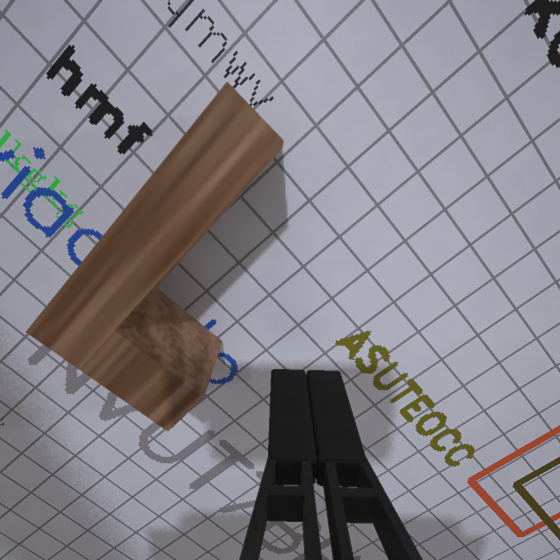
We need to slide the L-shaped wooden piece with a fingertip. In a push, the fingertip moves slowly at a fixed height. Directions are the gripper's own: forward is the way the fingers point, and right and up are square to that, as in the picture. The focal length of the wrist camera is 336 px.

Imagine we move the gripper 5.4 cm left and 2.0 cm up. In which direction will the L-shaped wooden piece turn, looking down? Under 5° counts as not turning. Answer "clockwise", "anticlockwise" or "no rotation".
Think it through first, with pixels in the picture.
The push goes from (305, 379) to (118, 314).
In the picture, it goes mostly left.
The center of mass is at (163, 268).
The push's line passes below the center of mass.
Pushing left, below the center of mass, turns it clockwise.
Answer: clockwise

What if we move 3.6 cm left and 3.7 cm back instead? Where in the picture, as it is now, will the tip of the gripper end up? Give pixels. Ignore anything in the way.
(134, 489)
